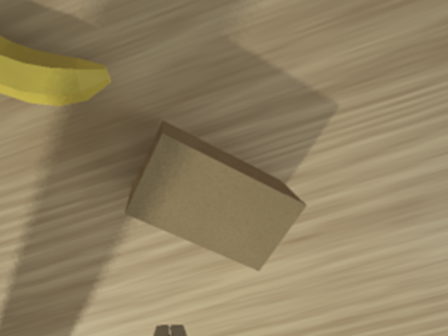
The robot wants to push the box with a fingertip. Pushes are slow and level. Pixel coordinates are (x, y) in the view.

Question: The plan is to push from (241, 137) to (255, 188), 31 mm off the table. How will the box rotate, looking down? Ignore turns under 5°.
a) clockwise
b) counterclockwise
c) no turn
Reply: a

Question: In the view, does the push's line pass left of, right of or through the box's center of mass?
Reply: Right of it

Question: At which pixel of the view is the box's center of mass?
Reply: (210, 195)

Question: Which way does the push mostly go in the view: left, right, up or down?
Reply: down
